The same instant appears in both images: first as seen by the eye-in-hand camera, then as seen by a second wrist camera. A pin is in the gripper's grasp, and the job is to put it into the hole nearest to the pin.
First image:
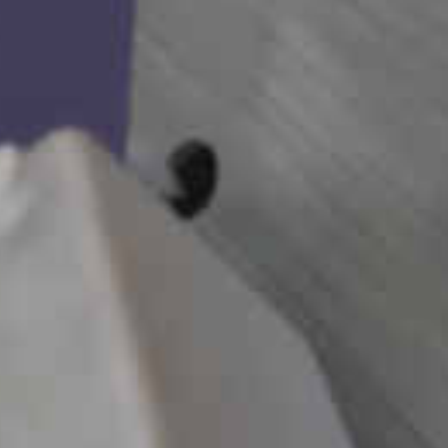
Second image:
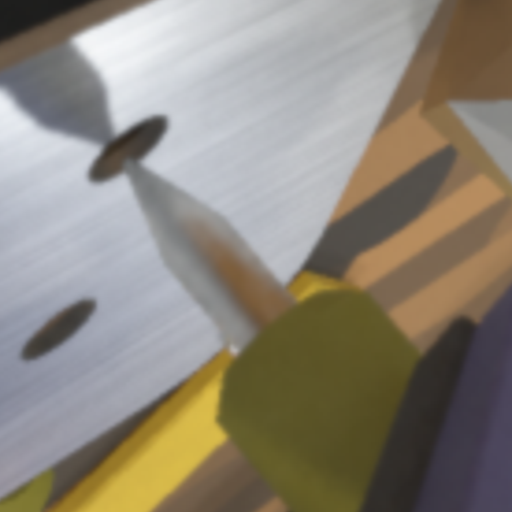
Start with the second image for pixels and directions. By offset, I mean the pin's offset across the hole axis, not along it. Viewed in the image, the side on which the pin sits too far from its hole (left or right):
Left
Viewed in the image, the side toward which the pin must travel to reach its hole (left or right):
Right
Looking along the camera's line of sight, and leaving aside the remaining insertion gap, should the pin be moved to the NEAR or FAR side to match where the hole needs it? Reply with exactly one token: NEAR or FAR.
FAR
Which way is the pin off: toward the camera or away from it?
Toward the camera, 1.3 mm.
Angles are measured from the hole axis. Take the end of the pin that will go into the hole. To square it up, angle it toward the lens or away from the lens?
Away from the lens
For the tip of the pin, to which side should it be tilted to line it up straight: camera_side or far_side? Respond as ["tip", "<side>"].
["tip", "far_side"]
